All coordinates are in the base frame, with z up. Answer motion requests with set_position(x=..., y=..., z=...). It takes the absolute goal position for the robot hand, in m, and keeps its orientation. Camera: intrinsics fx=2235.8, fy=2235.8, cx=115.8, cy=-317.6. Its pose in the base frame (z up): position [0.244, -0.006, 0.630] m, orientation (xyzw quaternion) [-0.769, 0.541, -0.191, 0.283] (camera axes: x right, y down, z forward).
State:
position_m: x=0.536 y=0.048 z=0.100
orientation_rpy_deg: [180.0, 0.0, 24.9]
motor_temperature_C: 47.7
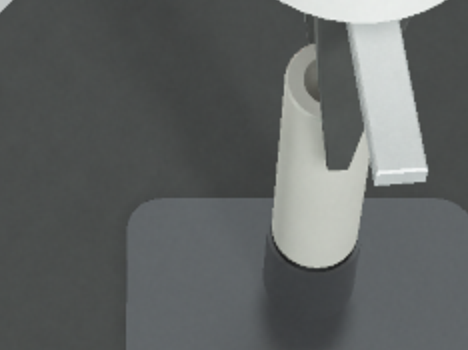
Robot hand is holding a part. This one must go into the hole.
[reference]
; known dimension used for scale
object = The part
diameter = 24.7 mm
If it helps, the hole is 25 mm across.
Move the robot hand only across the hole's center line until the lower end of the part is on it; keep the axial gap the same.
set_position(x=0.536, y=0.048, z=0.100)
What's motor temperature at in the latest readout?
47.7 C
